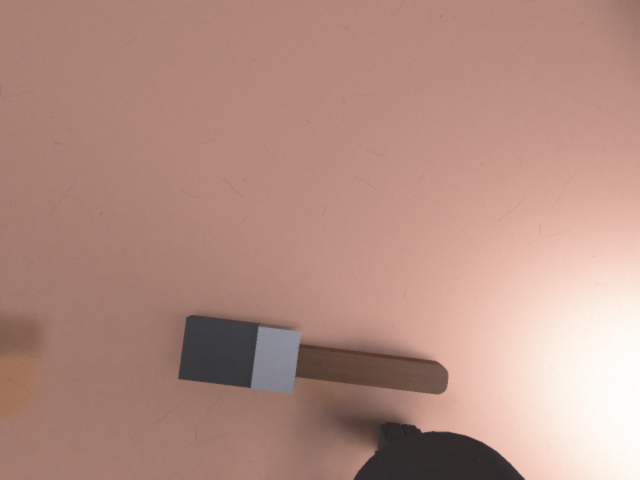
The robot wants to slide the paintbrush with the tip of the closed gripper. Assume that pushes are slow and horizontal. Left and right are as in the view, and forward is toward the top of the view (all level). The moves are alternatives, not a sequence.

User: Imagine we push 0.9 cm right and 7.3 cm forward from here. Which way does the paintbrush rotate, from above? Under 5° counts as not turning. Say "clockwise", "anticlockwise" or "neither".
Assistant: anticlockwise

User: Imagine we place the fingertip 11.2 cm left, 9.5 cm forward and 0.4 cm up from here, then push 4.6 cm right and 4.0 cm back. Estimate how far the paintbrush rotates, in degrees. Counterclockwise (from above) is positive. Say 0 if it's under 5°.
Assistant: 8

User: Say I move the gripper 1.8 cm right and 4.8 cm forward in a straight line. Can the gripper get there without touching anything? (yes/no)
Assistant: no

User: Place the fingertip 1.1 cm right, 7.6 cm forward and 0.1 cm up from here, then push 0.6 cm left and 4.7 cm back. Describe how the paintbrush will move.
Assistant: It slides, and turns clockwise by about 20° (seen from above).
